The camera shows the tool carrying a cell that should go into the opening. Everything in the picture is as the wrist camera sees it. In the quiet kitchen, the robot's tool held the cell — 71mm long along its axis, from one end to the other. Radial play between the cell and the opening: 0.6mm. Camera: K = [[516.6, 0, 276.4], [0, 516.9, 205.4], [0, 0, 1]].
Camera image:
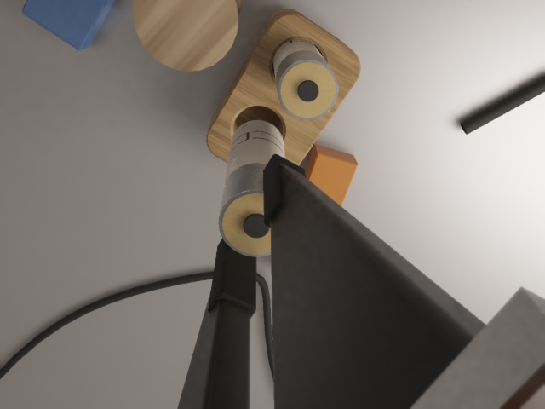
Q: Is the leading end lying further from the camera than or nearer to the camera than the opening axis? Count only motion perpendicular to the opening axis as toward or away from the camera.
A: nearer
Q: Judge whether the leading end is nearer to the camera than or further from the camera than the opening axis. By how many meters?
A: nearer, 0.0018 m
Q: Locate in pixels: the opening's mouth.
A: (258, 130)
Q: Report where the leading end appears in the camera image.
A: (257, 145)
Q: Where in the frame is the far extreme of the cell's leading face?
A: (257, 170)
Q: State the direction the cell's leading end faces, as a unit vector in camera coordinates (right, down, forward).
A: [-0.03, -0.42, 0.91]
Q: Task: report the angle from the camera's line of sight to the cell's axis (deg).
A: 18 degrees
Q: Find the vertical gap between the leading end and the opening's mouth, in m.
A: 0.0262 m
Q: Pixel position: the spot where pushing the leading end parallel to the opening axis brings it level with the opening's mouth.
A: (257, 126)
